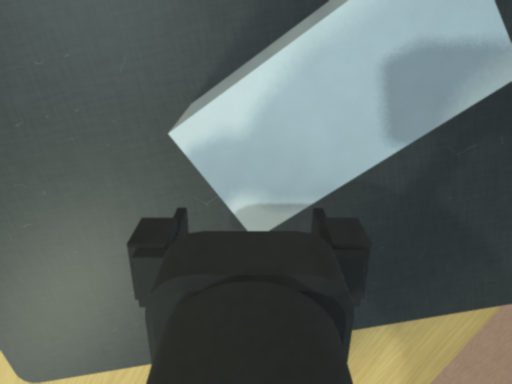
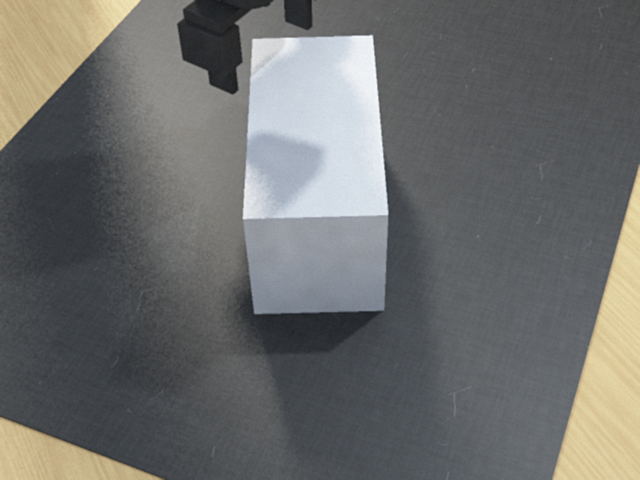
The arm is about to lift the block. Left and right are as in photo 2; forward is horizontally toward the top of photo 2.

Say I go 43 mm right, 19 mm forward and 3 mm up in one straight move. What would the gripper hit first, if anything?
The block
